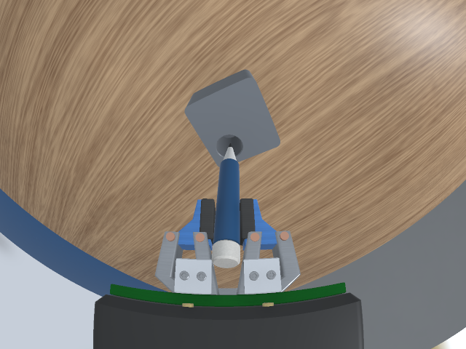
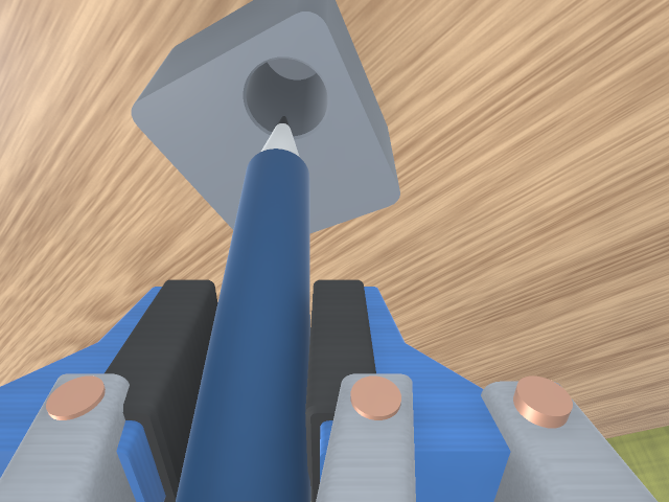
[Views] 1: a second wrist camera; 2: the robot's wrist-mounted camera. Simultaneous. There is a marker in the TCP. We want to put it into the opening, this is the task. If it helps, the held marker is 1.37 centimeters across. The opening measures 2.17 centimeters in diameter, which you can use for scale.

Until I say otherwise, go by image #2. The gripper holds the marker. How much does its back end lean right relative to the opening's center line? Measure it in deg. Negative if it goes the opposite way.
1

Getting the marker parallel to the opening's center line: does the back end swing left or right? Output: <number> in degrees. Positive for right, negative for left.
-1

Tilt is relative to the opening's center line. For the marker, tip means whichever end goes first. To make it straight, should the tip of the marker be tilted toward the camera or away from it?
The tip should be tilted 4° toward the camera.

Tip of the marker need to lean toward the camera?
Yes

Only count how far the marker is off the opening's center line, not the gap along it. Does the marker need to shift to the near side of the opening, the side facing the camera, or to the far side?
near

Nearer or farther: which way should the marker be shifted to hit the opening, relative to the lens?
Nearer

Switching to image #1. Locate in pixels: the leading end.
(230, 143)

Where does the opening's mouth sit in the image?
(229, 146)

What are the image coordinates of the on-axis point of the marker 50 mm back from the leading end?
(228, 187)

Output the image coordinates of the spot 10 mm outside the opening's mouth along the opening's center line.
(229, 153)

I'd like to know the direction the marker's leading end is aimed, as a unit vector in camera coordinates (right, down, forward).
[0.02, -0.66, 0.75]

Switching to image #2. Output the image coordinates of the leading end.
(284, 118)

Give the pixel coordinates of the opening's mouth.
(287, 101)

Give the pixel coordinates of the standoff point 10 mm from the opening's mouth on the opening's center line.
(284, 121)

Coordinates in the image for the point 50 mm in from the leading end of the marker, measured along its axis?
(271, 243)

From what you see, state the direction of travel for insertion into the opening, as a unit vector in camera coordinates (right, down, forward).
[0.00, -0.73, 0.68]

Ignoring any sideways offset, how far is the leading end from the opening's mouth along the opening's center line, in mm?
2 mm

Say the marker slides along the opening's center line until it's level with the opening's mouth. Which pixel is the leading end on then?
(284, 115)

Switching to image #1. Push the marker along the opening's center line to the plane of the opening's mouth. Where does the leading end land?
(230, 142)
